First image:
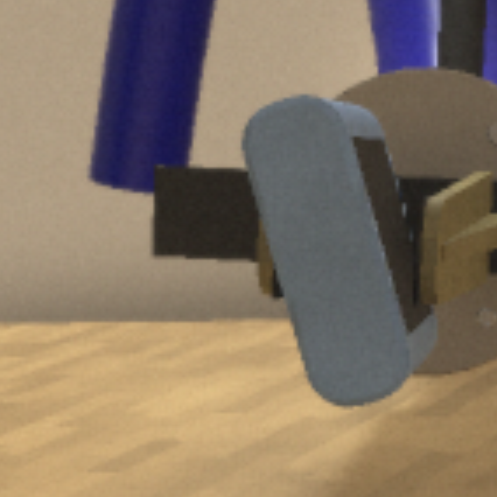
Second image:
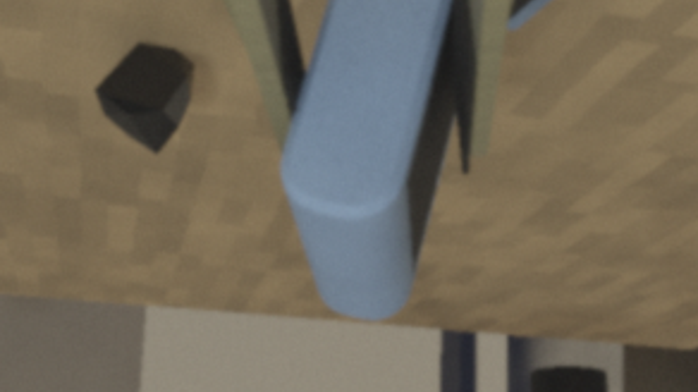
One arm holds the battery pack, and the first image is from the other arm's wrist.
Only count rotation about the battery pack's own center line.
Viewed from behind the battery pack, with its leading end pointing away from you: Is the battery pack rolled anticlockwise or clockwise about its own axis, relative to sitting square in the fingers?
Clockwise

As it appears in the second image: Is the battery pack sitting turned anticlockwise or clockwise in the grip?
Clockwise
